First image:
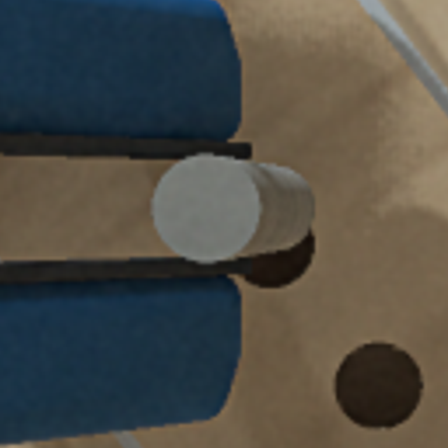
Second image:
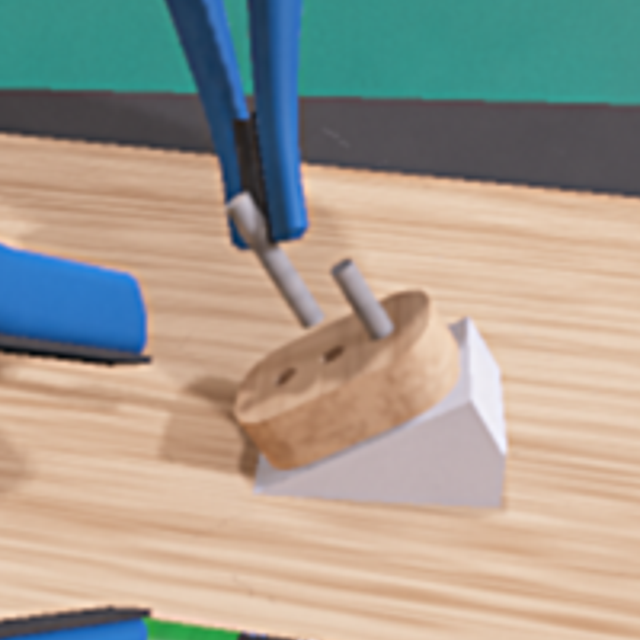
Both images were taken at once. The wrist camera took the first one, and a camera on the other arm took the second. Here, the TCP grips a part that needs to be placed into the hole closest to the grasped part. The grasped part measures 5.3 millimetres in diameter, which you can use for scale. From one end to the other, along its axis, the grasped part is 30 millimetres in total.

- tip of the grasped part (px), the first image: (272, 208)
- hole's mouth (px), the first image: (270, 245)
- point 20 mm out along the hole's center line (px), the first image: (251, 222)
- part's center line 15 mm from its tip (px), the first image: (242, 208)
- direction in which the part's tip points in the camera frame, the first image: [0.02, 0.00, 1.00]
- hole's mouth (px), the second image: (332, 354)
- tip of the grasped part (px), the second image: (313, 321)
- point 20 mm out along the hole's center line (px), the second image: (284, 280)
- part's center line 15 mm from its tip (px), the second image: (275, 262)
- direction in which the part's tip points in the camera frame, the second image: [0.53, 0.75, 0.39]
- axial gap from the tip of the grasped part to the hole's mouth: 0.0095 m
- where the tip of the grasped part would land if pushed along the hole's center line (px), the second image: (335, 356)
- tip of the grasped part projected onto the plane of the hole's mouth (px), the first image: (280, 220)
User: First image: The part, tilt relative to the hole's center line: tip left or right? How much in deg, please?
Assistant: 3 degrees right
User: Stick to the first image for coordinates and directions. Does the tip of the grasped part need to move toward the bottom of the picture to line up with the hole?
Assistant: yes
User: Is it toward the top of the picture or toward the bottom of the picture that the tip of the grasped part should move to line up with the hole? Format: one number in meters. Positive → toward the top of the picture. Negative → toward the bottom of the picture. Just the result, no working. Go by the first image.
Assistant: -0.0017
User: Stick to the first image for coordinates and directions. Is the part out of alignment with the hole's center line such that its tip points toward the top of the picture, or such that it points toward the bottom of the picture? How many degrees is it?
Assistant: 5 degrees up
